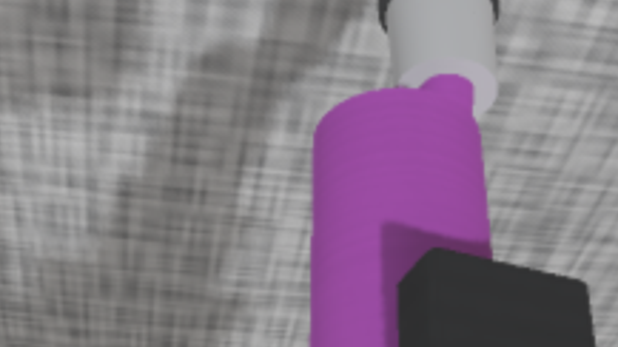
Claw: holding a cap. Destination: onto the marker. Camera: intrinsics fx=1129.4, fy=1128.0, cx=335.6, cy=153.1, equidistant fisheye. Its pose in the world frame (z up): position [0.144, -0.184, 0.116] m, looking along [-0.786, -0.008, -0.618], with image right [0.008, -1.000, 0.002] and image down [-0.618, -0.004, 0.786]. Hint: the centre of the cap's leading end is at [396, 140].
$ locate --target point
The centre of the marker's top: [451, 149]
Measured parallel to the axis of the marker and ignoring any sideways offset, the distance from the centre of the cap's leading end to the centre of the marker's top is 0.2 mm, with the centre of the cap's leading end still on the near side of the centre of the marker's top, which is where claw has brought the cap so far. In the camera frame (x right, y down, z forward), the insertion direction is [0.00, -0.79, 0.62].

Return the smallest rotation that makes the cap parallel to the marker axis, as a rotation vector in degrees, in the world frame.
[0, 0, 0]

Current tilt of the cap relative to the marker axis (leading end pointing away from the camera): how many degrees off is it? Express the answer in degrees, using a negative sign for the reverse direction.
0

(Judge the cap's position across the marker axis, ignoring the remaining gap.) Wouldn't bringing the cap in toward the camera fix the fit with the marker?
No

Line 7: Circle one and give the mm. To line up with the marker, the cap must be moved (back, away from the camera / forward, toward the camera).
Back, away from the camera, 2.0 mm

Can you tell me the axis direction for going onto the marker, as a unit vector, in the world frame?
[0.00, 0.00, -1.00]
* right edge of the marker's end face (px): [468, 147]
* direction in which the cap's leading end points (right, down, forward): [0.00, -0.79, 0.61]
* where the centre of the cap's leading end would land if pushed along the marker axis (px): [396, 138]
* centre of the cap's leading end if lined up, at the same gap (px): [451, 150]
